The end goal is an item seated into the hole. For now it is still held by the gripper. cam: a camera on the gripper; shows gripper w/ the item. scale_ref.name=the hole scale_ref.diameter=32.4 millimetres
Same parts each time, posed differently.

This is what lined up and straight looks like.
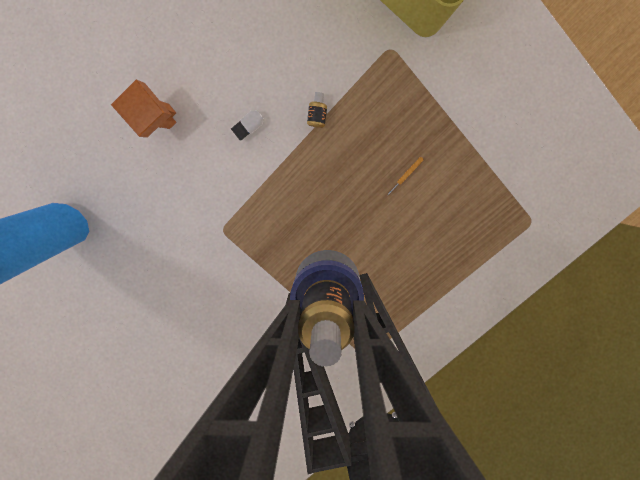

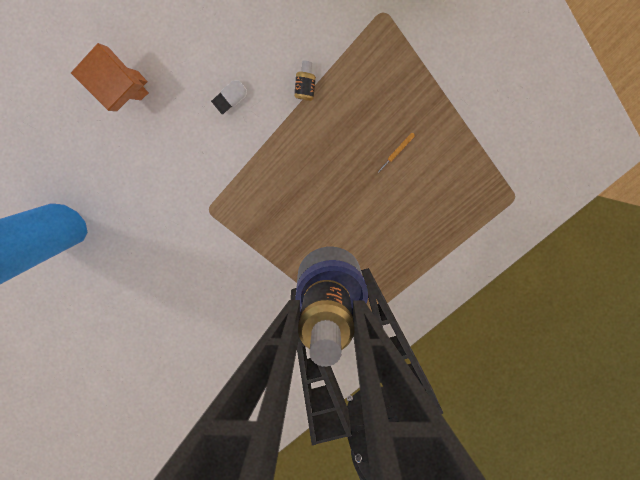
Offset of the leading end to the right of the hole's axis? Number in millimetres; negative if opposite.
-2.7
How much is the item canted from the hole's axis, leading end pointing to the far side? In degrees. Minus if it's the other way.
+7
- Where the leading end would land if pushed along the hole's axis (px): (326, 296)

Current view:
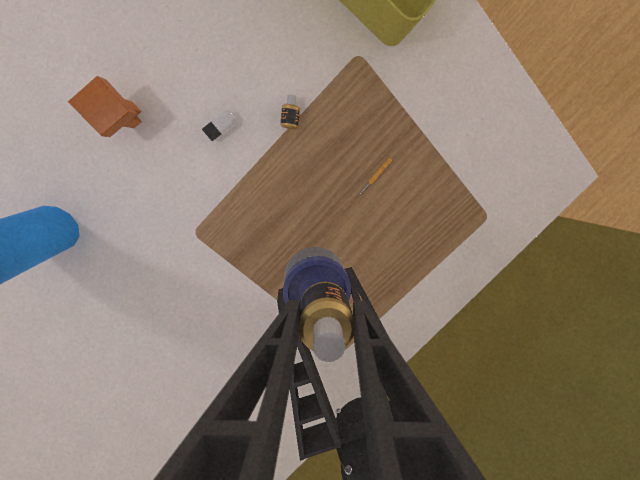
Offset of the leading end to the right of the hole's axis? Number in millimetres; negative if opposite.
+2.6
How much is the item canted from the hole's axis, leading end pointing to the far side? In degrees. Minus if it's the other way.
+6
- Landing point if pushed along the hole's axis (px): (322, 291)

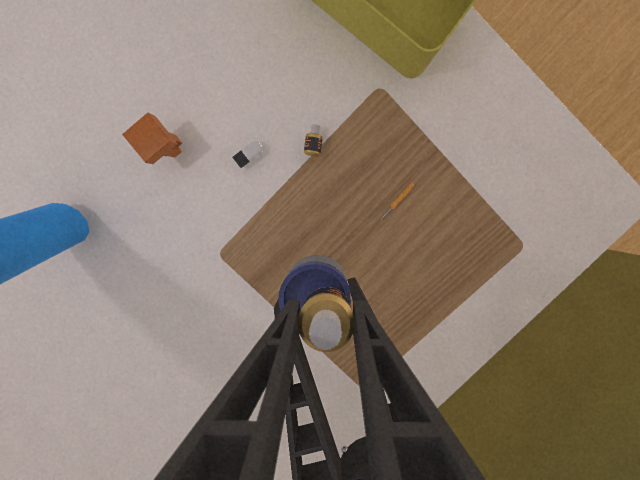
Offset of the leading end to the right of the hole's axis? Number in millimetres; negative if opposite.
+6.9
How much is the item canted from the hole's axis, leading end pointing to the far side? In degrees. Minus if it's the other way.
+11
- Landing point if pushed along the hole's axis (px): (327, 306)

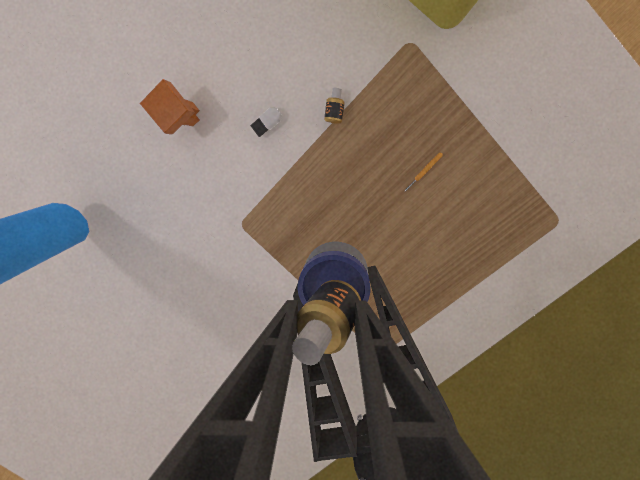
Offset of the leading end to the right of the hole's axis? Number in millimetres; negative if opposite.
+3.8
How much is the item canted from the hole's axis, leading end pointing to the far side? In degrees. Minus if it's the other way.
-3
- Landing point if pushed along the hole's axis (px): (340, 296)

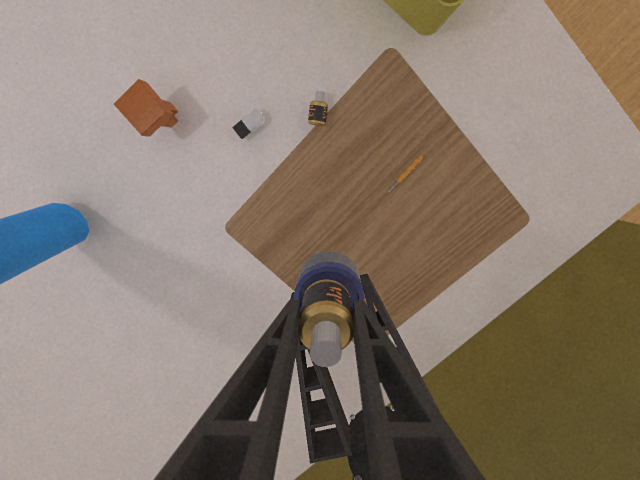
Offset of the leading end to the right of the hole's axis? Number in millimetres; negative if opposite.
-1.1
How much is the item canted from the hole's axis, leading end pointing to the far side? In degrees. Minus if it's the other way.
0
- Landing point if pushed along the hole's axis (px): (326, 293)

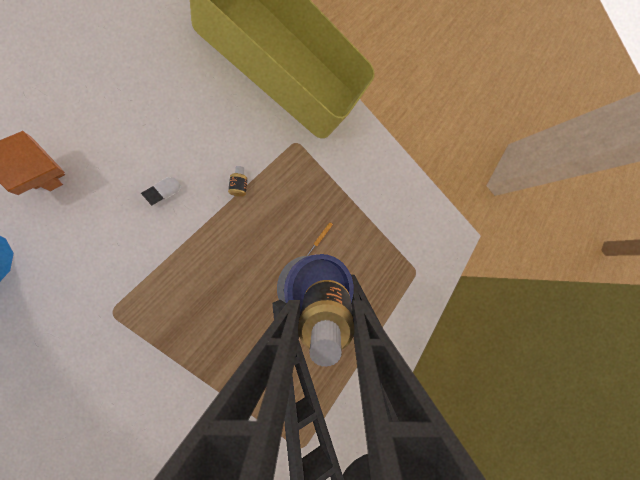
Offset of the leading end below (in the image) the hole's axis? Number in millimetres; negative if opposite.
+4.2
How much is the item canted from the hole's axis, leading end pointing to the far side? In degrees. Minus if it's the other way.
+18
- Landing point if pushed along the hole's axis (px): (323, 298)
